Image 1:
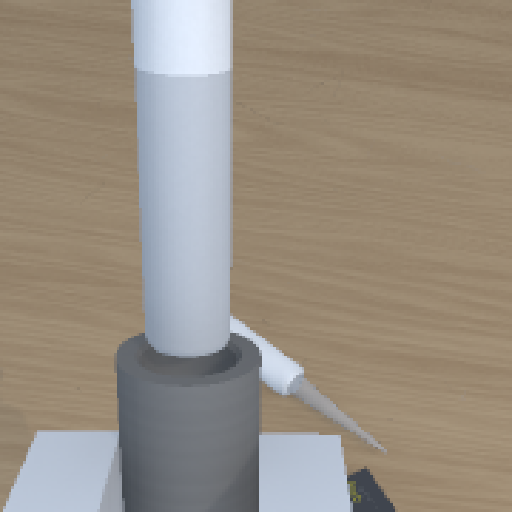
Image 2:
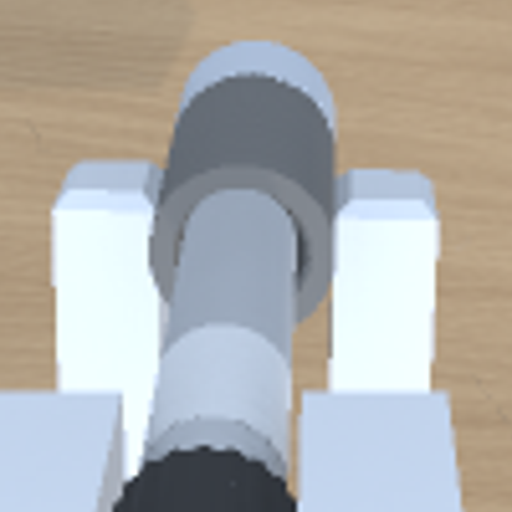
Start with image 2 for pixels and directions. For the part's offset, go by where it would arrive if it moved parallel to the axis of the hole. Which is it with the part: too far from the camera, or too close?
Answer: Too close to the camera, 2.4 mm.

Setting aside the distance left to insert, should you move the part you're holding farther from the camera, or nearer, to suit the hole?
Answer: Farther

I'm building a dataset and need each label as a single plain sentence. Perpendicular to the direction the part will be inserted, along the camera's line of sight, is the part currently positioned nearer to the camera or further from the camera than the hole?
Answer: It is positioned nearer to the camera.
